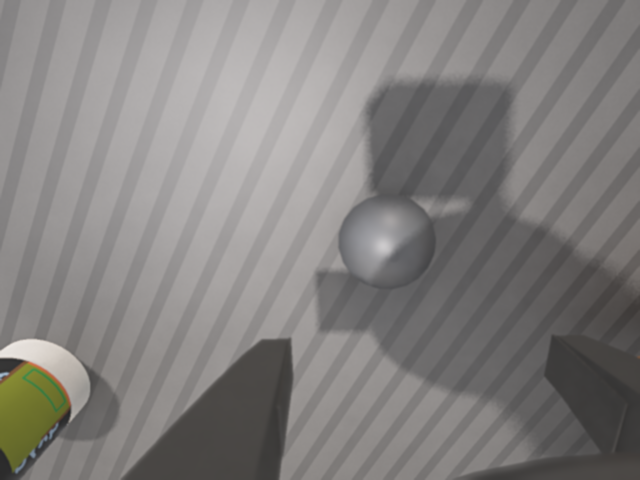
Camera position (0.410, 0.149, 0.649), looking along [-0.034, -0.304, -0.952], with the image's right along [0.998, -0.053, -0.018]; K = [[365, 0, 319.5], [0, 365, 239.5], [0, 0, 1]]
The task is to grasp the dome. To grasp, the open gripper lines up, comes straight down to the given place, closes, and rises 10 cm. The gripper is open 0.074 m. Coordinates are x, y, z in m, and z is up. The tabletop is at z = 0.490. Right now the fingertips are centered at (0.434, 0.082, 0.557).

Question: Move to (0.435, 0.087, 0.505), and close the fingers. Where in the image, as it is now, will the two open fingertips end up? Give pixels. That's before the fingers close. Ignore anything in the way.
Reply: (306, 272) and (481, 269)

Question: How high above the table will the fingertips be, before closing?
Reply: 0.015 m

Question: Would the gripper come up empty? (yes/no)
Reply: yes

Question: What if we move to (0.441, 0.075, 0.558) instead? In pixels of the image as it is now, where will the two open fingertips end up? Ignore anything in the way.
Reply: (318, 379) and (569, 377)

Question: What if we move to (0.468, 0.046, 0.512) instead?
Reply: (384, 362) and (556, 360)

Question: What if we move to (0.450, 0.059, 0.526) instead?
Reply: (345, 358) and (535, 356)

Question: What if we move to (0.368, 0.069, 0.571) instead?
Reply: (54, 438) and (322, 437)

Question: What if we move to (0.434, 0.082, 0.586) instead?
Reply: (280, 439) and (625, 437)

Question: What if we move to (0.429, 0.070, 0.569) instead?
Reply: (275, 421) and (547, 420)

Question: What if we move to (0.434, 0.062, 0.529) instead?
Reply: (303, 358) and (497, 356)
